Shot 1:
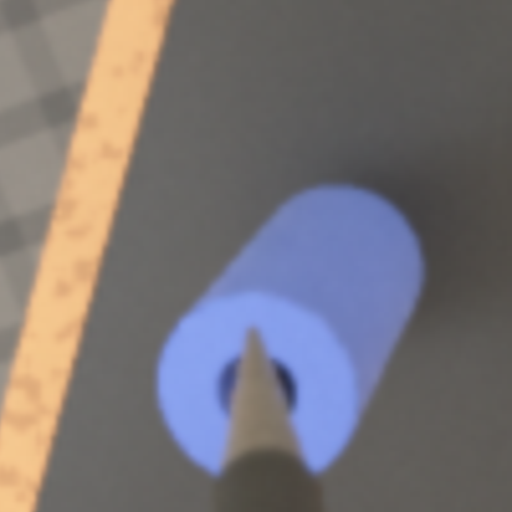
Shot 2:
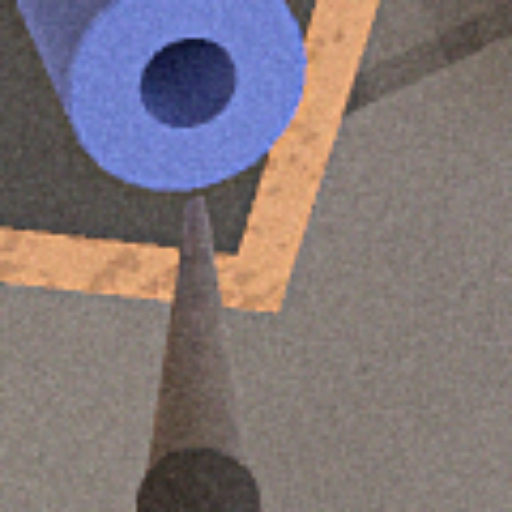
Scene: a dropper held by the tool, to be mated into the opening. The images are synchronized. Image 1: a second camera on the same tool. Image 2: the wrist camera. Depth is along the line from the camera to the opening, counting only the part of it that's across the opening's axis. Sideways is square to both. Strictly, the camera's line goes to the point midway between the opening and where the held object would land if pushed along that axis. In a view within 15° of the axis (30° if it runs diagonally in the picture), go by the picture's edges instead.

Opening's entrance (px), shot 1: x=257, y=392
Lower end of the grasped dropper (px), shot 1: x=253, y=333
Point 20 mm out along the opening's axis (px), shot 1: x=213, y=458
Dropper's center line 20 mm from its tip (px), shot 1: x=258, y=398
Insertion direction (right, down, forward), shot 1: [0.24, -0.31, 0.92]
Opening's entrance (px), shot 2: x=188, y=83
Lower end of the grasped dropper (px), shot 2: x=196, y=203
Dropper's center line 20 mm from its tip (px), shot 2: x=197, y=323
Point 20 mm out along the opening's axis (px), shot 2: x=246, y=187
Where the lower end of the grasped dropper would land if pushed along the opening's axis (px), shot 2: x=179, y=170
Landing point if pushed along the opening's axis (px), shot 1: x=266, y=315
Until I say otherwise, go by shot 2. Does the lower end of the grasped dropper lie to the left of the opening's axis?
Yes
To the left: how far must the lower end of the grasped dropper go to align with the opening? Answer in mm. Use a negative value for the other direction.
-4
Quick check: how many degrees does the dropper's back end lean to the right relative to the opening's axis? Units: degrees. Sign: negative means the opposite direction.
-13
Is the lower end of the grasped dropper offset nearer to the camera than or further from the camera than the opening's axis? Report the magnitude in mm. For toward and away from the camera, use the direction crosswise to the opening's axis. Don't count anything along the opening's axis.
8 mm further
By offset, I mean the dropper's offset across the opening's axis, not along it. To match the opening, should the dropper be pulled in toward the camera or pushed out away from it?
Pulled in
